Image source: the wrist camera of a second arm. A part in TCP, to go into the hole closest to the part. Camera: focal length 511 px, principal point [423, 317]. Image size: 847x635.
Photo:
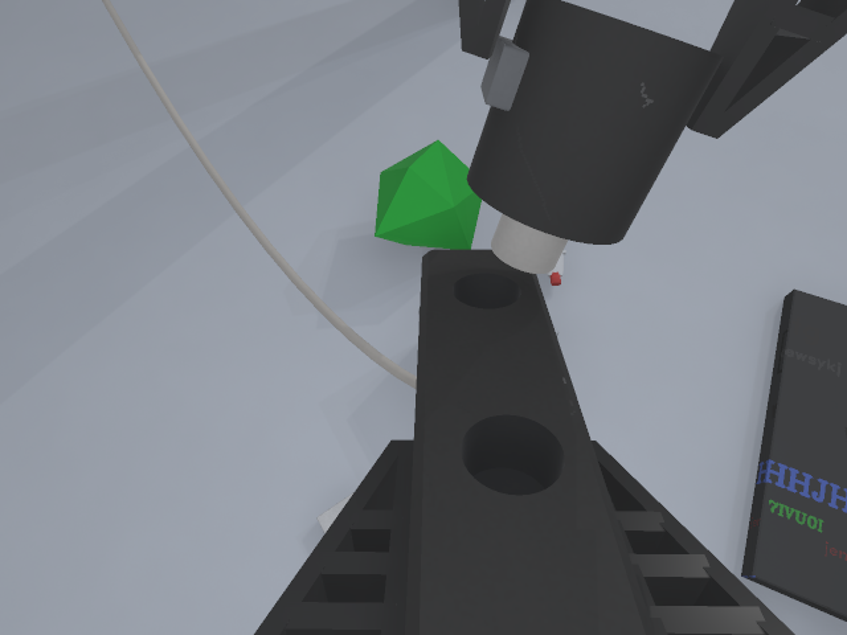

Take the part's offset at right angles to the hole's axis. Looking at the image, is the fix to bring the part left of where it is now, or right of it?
The fix is to bring it left.
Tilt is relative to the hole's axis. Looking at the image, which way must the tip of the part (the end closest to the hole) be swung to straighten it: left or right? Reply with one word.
right
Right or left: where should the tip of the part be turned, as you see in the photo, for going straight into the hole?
right
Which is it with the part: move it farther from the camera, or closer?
Move it closer to the camera, 2.7 mm.
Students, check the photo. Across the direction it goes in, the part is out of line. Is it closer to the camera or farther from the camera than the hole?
Farther
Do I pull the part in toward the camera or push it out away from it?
Pull it in toward the camera, 2.7 mm.
